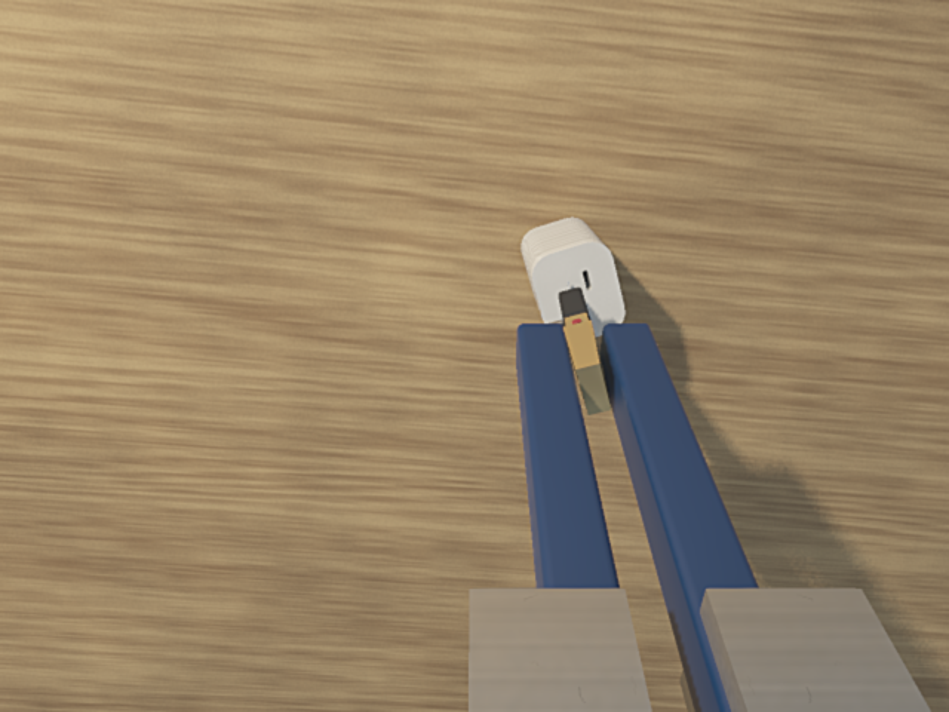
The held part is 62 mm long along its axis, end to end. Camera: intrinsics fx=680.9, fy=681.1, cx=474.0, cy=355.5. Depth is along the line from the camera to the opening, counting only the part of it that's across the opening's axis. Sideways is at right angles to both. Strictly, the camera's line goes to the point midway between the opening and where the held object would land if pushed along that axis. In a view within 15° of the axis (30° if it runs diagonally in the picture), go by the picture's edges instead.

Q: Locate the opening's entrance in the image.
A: (587, 280)
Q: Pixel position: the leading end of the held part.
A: (569, 289)
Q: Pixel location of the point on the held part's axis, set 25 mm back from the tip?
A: (577, 322)
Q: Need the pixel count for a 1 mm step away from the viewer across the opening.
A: 3.1
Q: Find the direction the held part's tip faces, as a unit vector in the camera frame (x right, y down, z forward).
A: [0.04, -0.44, 0.90]
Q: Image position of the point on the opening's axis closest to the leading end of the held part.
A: (588, 282)
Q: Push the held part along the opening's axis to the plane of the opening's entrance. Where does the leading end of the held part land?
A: (568, 287)
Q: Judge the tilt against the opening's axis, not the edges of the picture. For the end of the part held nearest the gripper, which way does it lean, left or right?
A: left
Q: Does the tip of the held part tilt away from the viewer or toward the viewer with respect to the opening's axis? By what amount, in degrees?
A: 1 degree toward
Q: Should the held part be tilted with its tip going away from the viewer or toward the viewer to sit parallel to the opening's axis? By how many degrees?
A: 1 degree away
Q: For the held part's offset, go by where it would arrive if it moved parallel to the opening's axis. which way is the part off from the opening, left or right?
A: left
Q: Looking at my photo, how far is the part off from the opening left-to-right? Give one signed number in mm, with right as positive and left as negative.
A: -5.9 mm
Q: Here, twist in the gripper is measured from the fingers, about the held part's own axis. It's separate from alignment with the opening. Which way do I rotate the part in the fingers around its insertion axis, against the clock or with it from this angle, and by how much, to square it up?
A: With the clock, 17°
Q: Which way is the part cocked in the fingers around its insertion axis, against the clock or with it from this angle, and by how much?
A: Against the clock, 17°
